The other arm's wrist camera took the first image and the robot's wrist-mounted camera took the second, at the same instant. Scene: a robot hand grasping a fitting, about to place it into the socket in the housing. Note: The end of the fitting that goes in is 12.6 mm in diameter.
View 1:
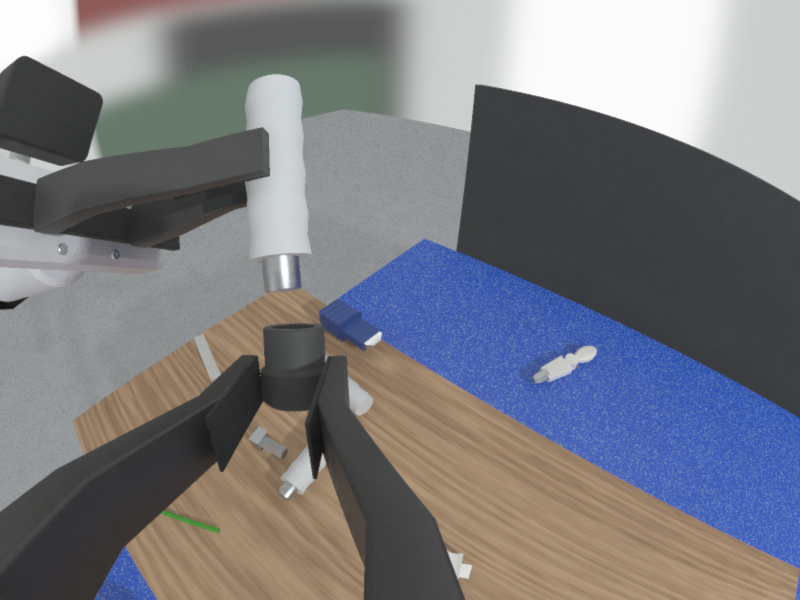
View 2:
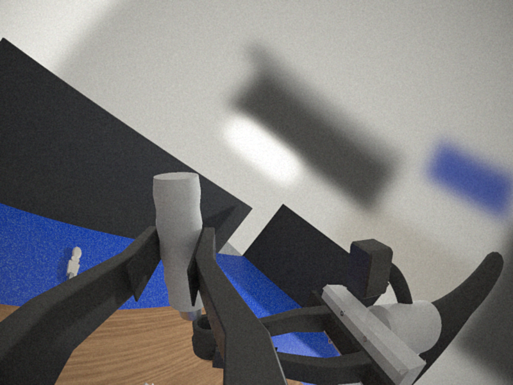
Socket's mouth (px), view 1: (293, 326)
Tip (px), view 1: (283, 290)
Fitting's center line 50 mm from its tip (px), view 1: (274, 149)
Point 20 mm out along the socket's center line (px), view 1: (292, 260)
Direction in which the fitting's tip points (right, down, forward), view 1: [0.11, 0.99, 0.01]
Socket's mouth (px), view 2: (208, 322)
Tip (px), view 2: (190, 313)
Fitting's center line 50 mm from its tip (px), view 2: (179, 231)
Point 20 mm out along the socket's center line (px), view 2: (206, 295)
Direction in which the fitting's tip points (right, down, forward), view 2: [-0.02, 0.97, 0.23]
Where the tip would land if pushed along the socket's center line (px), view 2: (192, 328)
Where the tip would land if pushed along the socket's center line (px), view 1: (284, 323)
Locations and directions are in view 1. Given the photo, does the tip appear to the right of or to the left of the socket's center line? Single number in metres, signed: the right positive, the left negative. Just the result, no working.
-0.003
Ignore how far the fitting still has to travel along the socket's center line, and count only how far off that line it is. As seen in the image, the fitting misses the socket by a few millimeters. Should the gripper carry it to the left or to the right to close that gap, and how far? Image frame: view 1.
To the right, 3 mm
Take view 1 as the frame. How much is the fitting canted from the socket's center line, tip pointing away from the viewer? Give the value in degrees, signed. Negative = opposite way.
-4
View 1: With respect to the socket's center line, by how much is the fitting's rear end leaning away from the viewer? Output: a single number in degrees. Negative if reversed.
4
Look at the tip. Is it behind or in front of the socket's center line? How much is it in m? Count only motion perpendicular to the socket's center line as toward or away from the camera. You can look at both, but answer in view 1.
Behind, 0.010 m
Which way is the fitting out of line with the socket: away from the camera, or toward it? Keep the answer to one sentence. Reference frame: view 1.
It is out of line away from the camera.
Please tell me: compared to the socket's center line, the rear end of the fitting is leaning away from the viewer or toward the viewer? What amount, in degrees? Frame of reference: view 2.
Toward, 5 degrees
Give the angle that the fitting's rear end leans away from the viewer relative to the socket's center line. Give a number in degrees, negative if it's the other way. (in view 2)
-5
